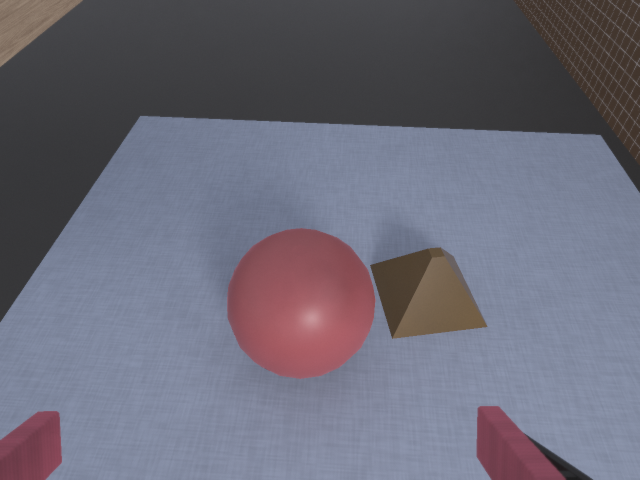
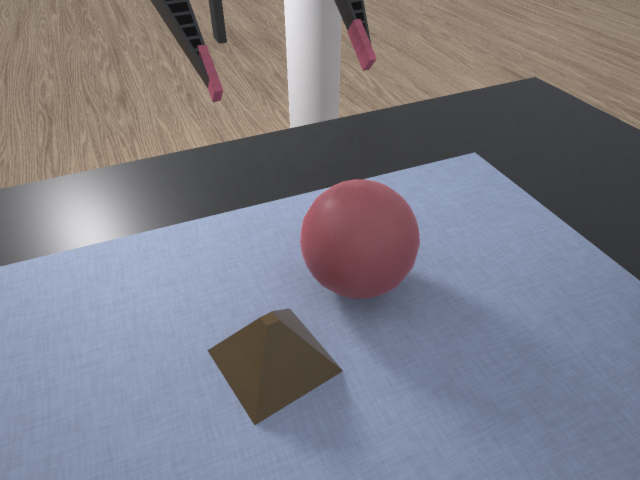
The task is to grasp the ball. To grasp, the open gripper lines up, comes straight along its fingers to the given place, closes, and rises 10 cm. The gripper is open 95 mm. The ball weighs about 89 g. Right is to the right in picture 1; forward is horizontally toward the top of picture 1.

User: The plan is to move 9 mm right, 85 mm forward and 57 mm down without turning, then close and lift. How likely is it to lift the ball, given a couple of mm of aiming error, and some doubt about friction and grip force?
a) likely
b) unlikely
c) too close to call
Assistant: a

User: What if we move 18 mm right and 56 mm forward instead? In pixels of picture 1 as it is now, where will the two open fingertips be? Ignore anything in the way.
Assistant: [191, 258] and [491, 256]

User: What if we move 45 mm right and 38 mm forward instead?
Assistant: [271, 303] and [598, 300]

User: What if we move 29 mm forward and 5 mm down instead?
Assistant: [109, 340] and [447, 336]

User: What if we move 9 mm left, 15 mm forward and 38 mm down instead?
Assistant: [99, 438] and [405, 434]

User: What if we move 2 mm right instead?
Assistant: [68, 436] and [482, 431]

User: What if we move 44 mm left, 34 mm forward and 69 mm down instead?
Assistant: [52, 421] and [299, 418]
